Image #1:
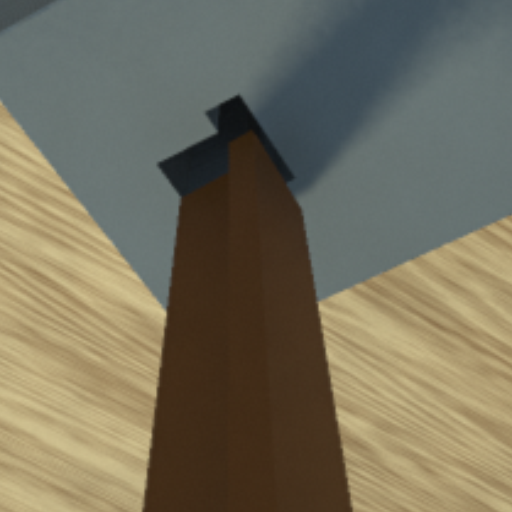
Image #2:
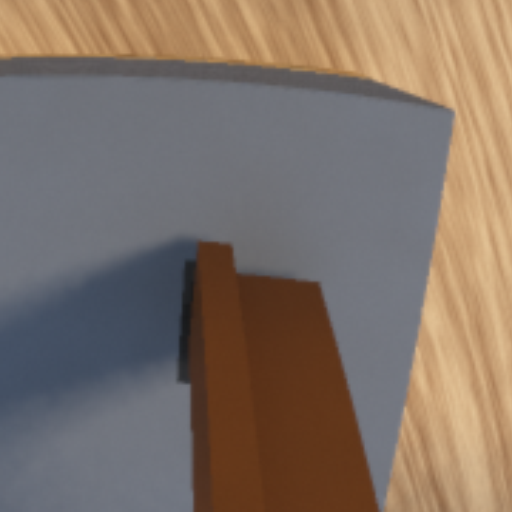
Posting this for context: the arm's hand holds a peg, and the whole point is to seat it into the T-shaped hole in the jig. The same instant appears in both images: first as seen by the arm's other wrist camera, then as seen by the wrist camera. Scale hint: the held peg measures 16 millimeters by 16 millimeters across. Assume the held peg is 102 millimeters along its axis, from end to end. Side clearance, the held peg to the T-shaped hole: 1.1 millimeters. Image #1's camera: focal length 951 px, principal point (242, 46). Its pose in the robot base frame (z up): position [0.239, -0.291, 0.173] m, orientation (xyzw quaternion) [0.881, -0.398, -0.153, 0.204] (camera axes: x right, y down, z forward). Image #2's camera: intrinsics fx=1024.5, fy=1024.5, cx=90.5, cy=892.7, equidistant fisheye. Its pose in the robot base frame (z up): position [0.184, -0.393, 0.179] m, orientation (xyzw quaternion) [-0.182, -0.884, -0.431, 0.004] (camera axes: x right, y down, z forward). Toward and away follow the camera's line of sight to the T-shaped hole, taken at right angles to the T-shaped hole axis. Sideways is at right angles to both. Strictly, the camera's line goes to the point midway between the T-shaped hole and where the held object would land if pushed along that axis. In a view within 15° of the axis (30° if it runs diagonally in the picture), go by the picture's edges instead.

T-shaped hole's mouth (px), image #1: (219, 161)
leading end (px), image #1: (234, 193)
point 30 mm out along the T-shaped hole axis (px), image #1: (214, 281)
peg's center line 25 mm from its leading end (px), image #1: (235, 269)
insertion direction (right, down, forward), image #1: [0.00, -0.43, 0.90]
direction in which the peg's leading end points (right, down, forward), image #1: [-0.01, -0.27, 0.96]
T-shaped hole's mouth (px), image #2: (247, 325)
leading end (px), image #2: (254, 300)
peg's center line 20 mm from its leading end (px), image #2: (265, 371)
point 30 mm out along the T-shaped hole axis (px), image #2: (293, 411)
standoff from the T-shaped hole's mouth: 3.1 mm
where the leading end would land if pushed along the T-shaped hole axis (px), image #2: (250, 293)
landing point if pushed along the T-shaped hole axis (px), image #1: (234, 182)
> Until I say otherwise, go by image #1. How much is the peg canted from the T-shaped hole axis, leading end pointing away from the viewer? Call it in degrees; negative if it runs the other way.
10.0
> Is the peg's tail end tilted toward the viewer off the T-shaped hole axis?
yes
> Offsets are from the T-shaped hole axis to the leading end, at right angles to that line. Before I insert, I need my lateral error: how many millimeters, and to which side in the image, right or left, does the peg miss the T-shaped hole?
2.6 mm, right
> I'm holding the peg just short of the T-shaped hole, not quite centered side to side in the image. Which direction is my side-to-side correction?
Leftward.
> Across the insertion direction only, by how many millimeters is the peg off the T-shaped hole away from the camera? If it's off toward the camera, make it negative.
+4.0 mm
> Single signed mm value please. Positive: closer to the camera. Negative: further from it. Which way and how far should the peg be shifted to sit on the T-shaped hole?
4.0
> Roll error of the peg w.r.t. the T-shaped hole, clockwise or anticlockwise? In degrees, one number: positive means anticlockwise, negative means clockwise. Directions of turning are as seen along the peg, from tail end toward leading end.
0.0
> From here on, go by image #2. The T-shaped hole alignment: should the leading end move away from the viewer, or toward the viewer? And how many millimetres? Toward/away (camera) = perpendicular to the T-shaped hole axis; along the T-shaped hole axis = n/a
away, 4.1 mm
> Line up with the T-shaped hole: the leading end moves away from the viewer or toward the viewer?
away
